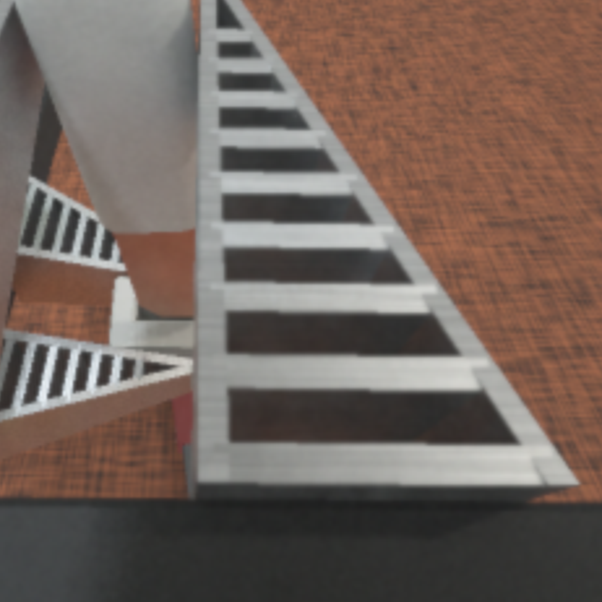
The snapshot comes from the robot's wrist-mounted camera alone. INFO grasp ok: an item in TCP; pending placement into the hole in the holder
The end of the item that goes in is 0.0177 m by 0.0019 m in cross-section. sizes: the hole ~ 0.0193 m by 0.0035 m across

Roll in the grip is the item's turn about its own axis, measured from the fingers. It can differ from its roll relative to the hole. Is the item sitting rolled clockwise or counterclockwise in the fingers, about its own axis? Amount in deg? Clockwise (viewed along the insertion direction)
0 deg

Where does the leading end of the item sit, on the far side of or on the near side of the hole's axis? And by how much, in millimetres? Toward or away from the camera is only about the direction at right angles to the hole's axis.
2 mm to the near side

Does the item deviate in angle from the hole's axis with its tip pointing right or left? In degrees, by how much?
6 deg right

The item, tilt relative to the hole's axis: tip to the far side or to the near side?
Near side
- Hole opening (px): [180, 310]
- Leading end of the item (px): [185, 313]
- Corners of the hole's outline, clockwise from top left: [136, 301], [223, 302], [223, 319], [135, 318]
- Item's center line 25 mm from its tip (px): [172, 261]
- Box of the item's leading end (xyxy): [162, 310, 208, 317]
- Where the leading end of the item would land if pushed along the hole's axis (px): [185, 319]
